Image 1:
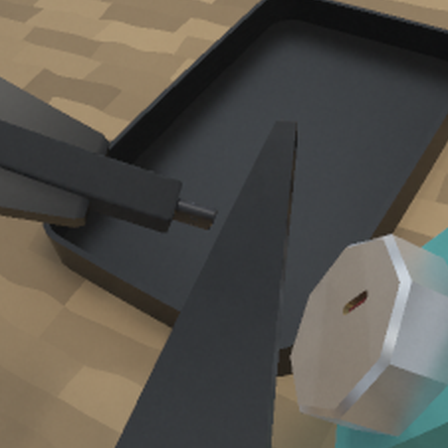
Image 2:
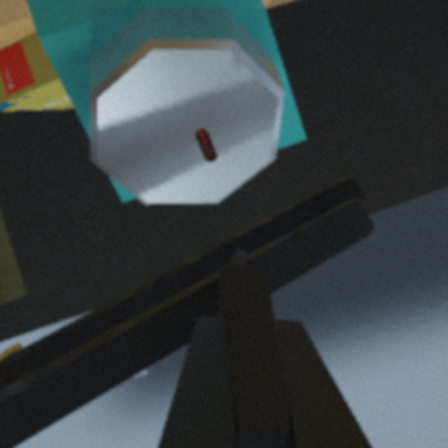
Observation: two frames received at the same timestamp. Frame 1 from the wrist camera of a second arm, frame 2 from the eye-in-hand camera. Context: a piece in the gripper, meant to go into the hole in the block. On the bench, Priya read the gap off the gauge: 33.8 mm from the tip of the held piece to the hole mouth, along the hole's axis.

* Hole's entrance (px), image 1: (355, 302)
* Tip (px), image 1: (212, 220)
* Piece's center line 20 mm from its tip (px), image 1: (104, 185)
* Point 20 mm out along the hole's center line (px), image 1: (267, 265)
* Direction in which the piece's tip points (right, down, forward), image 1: [0.93, 0.31, 0.19]
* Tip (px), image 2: (238, 269)
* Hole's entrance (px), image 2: (206, 145)
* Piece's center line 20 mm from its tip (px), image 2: (246, 330)
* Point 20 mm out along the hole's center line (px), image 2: (218, 205)
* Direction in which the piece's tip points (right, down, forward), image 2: [0.00, -0.47, 0.88]
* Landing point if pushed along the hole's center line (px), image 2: (216, 161)
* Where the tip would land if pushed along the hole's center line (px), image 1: (368, 290)

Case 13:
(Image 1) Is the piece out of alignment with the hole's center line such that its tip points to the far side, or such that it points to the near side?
Near side

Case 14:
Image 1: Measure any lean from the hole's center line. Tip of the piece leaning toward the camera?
Yes

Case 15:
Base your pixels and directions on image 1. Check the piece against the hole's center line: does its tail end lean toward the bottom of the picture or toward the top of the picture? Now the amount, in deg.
8 degrees down

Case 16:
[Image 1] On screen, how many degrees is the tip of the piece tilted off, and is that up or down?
8°, up

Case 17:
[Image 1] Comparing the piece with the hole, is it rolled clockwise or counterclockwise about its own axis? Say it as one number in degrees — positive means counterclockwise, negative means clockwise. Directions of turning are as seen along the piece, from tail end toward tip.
-22

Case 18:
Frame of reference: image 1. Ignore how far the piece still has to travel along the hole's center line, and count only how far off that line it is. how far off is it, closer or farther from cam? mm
closer, 3.0 mm

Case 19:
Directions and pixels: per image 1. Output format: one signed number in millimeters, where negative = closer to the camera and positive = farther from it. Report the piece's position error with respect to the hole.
-3.0

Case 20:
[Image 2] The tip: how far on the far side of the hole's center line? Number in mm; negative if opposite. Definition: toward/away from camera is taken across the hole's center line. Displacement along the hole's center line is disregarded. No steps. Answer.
4.2

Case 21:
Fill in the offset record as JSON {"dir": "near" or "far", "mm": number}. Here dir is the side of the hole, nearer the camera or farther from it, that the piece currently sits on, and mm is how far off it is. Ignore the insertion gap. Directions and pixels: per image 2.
{"dir": "far", "mm": 4.2}
